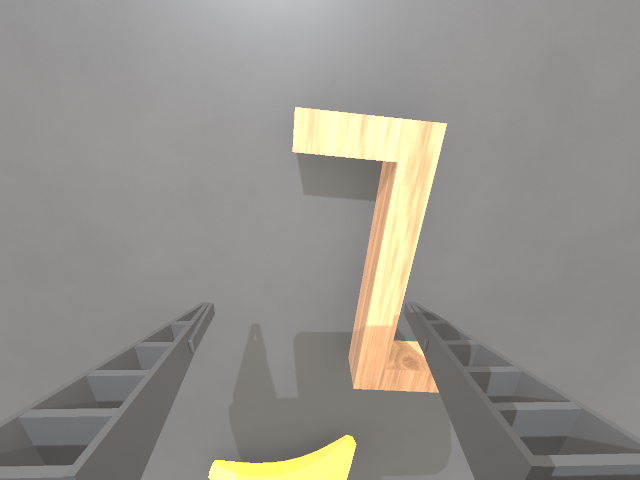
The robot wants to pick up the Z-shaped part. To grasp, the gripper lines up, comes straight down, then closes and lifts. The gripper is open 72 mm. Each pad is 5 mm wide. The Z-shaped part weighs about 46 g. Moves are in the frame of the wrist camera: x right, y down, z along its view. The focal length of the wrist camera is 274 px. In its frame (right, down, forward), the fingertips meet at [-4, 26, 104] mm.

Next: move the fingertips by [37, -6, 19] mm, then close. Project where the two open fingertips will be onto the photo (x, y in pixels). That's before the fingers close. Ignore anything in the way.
[314, 283] and [472, 283]

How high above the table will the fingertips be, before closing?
26 mm

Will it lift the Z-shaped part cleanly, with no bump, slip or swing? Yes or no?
No

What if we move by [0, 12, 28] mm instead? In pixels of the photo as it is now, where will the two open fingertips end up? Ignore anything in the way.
[237, 317] and [386, 317]

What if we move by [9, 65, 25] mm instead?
[254, 434] and [407, 431]

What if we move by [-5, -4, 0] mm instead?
[200, 296] and [390, 296]

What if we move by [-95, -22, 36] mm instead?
[53, 246] and [198, 247]

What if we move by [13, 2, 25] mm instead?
[261, 298] and [414, 298]

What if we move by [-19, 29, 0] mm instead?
[164, 385] and [355, 383]
